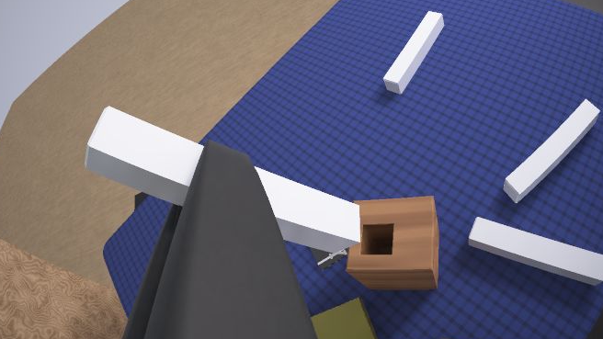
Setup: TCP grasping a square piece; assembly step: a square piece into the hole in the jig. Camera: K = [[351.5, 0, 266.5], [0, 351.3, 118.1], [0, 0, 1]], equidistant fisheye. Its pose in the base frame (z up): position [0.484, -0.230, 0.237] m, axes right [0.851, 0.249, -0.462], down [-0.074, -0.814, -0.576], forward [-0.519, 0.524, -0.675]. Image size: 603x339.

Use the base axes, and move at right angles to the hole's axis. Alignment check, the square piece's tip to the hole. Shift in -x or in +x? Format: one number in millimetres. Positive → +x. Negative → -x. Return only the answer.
-1
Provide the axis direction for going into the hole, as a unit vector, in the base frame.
[0.00, 0.00, -1.00]
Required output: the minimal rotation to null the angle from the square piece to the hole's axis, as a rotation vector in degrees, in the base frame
[-4, 33, 0]
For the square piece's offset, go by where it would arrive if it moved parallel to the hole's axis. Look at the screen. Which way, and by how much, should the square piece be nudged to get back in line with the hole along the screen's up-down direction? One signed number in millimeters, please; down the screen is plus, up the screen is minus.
-11 mm
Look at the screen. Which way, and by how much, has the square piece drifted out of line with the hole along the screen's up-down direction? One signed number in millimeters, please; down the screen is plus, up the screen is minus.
+11 mm
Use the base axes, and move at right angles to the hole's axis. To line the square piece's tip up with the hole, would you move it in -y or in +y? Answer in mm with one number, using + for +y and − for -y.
12
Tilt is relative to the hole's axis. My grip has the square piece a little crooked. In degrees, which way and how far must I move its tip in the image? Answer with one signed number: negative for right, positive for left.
33°
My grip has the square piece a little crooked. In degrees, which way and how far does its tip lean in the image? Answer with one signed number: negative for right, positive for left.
-33°
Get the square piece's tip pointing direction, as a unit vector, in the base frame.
[0.55, 0.06, -0.83]
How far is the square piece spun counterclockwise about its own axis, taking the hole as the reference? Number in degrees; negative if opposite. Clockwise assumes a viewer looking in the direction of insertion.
8
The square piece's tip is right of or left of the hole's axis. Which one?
left
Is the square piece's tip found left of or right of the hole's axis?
left
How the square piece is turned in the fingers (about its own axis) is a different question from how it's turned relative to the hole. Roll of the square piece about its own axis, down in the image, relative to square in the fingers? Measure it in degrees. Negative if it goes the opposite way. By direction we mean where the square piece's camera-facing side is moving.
15
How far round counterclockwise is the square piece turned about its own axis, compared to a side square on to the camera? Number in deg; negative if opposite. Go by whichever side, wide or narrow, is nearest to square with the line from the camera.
29
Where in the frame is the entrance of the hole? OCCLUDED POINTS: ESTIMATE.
(376, 239)
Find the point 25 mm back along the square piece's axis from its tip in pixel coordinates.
(294, 213)
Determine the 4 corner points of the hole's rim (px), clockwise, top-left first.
(362, 225), (393, 223), (391, 254), (359, 254)
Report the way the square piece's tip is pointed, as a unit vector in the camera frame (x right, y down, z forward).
[0.87, 0.39, 0.31]
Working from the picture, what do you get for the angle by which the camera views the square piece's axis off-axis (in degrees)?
53
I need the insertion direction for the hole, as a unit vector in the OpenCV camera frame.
[0.46, 0.58, 0.67]
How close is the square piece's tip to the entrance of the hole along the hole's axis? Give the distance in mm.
51 mm
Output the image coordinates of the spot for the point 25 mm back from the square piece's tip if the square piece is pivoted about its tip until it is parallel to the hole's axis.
(327, 206)
